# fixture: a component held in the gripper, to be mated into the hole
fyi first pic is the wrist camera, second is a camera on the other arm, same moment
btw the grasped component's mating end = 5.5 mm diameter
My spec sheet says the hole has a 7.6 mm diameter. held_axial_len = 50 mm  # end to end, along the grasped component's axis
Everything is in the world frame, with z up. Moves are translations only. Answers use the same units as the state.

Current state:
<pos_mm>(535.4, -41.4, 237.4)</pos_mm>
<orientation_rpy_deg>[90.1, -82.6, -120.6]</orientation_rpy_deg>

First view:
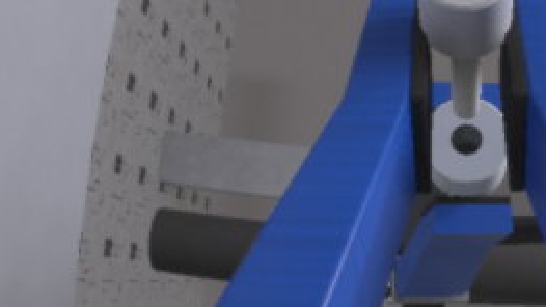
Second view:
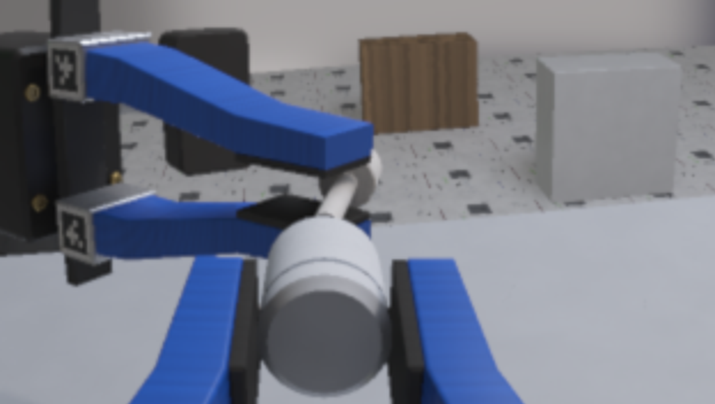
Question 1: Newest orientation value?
[90.1, -82.6, -120.6]
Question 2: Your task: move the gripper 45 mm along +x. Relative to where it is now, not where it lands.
(45.0, 0.0, 0.0)
